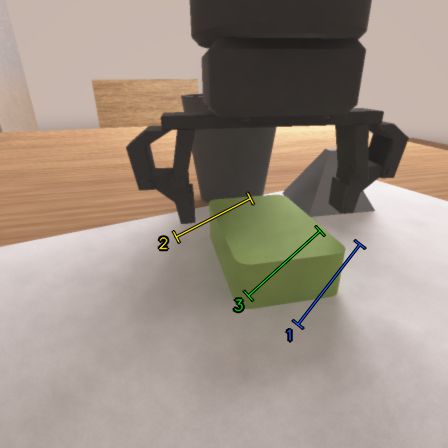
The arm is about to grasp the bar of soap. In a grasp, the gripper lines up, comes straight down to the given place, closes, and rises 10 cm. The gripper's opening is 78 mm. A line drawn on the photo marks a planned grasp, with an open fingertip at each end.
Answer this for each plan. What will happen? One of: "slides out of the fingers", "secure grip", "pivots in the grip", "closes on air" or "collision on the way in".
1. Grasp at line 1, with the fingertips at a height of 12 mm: slides out of the fingers
